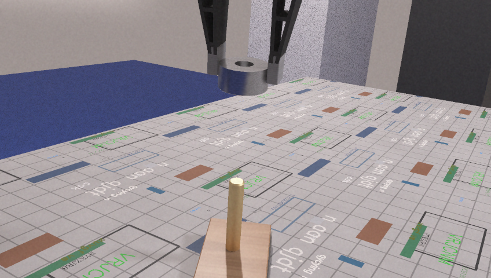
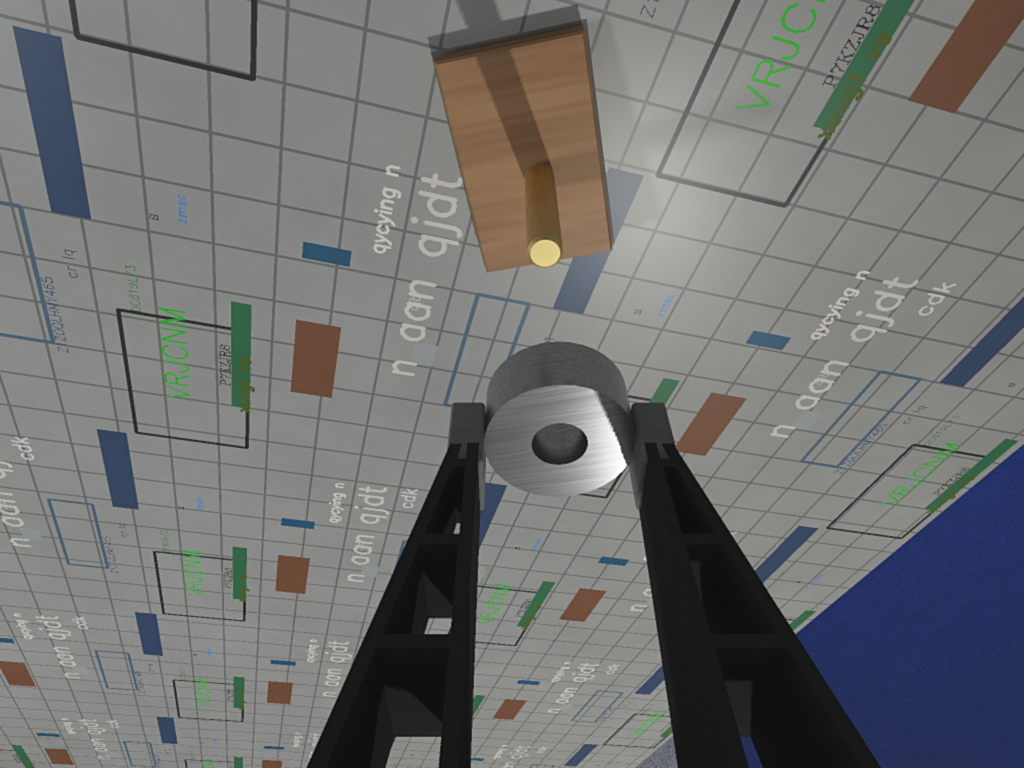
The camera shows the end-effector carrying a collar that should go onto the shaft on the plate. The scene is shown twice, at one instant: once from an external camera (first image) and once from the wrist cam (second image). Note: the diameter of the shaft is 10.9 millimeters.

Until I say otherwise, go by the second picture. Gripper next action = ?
It's lined up and straight, so push it straight on.

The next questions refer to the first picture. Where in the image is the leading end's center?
(242, 87)

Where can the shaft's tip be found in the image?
(236, 180)

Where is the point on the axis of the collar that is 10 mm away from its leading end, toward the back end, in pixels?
(243, 71)

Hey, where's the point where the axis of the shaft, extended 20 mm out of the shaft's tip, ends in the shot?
(238, 155)

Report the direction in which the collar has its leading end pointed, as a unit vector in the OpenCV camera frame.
[-0.06, 0.90, 0.44]

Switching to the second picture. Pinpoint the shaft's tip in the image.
(545, 253)

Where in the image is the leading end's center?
(556, 398)

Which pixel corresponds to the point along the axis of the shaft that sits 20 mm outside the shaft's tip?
(547, 287)

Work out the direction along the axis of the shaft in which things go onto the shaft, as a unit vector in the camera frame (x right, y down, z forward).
[0.00, -0.61, 0.79]

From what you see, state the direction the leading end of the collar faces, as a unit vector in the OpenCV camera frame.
[0.00, -0.61, 0.79]

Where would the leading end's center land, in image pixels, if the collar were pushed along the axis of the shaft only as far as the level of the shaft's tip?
(545, 253)

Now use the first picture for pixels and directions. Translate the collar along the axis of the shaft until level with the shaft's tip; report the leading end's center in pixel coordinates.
(236, 180)
